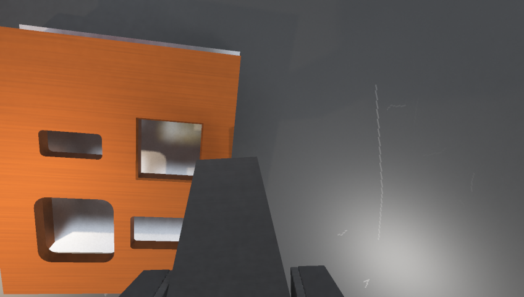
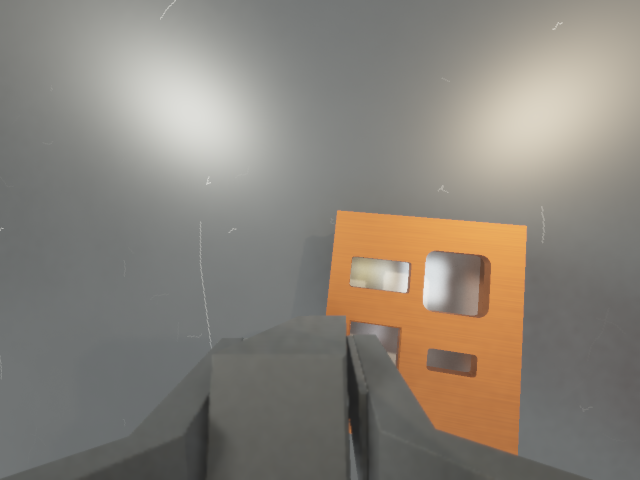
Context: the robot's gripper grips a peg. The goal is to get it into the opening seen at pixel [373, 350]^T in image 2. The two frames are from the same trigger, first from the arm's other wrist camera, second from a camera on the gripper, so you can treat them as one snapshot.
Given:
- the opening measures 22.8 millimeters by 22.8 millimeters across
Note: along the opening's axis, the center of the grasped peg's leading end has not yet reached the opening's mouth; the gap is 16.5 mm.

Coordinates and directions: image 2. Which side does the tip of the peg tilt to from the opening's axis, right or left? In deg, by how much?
Left, 2.6 degrees
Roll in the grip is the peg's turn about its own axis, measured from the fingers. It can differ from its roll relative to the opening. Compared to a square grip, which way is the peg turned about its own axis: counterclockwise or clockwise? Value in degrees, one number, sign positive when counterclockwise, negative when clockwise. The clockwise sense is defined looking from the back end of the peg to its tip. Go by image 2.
-0.4
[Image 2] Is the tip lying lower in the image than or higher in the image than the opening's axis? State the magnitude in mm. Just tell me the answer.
Higher, 7.8 mm
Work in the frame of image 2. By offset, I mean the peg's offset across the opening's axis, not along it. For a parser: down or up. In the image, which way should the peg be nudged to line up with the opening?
down
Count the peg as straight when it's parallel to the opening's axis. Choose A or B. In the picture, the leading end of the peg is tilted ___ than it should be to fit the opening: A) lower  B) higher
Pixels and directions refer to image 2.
A
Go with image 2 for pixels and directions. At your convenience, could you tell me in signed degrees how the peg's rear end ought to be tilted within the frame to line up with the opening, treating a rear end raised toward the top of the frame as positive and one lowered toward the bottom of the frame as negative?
-5.1°
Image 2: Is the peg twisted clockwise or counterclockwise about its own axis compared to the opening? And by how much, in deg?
Counterclockwise, 8.2 degrees
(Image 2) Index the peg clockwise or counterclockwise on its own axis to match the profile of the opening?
Clockwise
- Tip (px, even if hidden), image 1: x=228, y=184
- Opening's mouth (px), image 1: x=169, y=151
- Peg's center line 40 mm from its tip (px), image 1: x=230, y=265
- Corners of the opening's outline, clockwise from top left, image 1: x=137, y=119, x=201, y=124, x=198, y=181, x=137, y=178
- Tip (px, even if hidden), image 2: x=322, y=340
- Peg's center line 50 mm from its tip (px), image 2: x=304, y=375
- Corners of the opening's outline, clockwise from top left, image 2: x=351, y=321, x=400, y=328, x=396, y=380, x=346, y=371
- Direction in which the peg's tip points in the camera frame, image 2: [0.09, 0.20, 0.97]
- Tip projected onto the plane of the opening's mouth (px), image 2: x=327, y=331
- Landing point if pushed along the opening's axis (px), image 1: x=226, y=168
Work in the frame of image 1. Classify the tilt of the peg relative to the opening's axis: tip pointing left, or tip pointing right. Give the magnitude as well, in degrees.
Right, 1.7 degrees
